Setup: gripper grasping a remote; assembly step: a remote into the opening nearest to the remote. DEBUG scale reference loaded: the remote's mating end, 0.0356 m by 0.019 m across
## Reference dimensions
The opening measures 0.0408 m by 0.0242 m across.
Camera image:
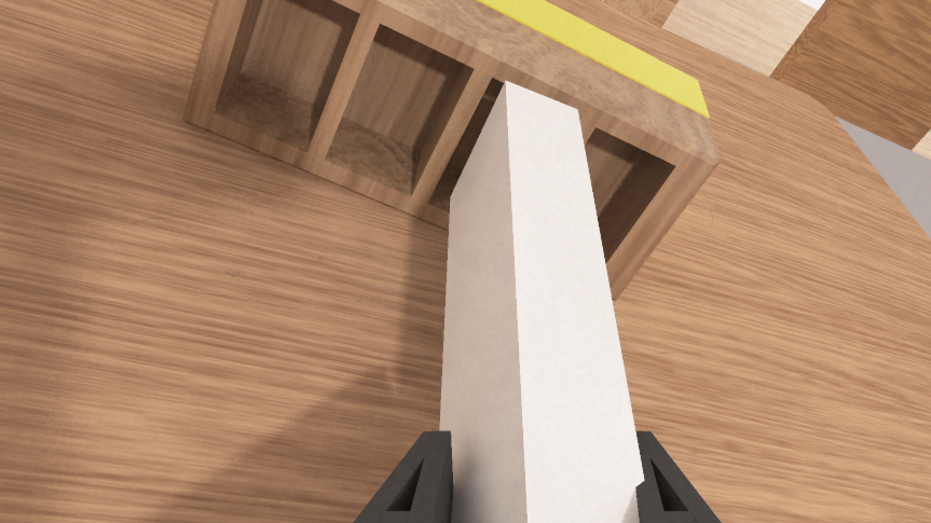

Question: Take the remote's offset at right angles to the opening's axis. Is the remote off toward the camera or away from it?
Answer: toward
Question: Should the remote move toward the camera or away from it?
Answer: away
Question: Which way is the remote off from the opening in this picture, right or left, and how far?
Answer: Right, 2.7 mm
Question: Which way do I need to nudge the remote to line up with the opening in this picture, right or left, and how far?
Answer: Left, 2.7 mm
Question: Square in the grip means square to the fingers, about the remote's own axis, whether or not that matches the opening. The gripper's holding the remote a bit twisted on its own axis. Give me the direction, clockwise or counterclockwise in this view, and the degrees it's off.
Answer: Clockwise, 25°
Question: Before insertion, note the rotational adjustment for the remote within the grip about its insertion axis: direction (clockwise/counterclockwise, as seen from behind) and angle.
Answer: Counterclockwise, 25°
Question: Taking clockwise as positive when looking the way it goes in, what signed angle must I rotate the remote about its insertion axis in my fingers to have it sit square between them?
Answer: -25°
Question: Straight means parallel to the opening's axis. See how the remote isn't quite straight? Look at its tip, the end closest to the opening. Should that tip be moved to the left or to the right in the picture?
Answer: Right
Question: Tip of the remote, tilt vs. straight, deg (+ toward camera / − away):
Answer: 2°
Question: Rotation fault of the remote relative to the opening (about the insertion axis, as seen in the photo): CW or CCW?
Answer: CCW
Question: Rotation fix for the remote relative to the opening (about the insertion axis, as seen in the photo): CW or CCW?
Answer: CW
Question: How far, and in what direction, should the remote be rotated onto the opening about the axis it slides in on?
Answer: 2 degrees clockwise
